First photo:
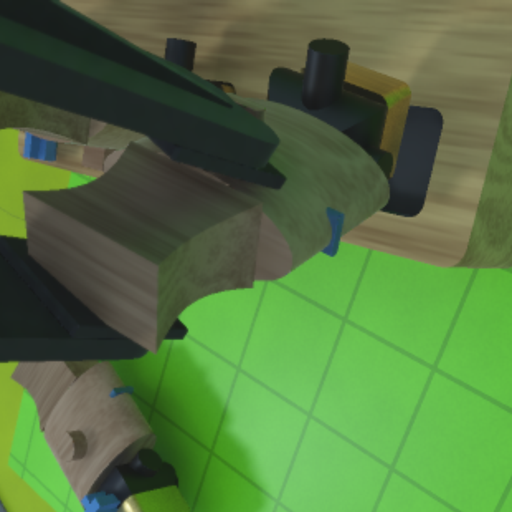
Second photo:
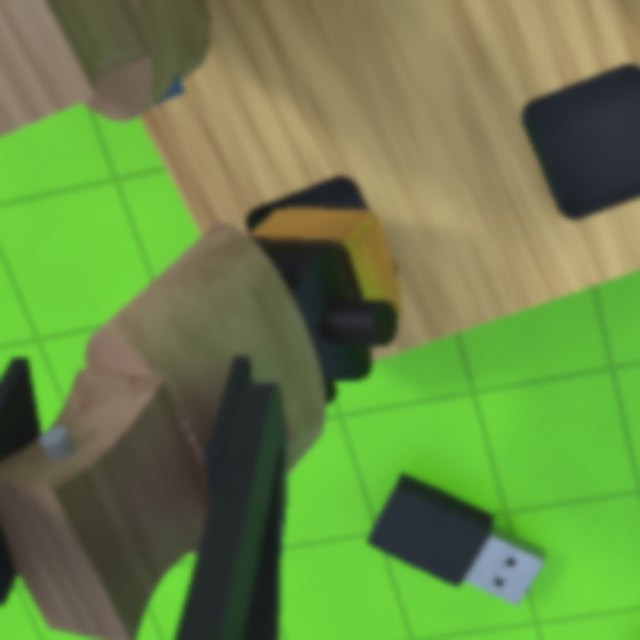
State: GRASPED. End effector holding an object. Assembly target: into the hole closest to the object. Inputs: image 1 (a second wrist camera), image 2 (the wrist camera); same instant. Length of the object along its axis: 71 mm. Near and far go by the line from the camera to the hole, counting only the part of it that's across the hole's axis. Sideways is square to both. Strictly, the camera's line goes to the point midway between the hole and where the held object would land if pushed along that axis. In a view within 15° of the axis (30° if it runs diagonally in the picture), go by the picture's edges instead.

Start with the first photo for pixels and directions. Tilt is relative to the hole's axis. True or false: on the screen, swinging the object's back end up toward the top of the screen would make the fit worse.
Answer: False
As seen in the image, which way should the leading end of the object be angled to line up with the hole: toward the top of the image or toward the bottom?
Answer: bottom
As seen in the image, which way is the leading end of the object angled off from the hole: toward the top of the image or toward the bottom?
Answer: top
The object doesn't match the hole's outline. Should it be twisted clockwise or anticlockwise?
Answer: anticlockwise
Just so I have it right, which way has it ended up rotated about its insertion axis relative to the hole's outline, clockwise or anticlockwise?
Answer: Clockwise
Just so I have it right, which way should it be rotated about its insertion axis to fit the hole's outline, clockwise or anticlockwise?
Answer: Anticlockwise
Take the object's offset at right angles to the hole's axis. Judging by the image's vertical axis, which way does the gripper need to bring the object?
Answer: Down
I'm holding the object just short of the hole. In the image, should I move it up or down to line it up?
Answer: down
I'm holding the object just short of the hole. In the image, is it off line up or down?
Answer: up
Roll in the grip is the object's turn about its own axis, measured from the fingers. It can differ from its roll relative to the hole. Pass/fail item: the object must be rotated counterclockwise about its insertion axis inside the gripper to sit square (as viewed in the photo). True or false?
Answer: False
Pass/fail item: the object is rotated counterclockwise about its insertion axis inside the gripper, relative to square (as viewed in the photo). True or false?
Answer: True
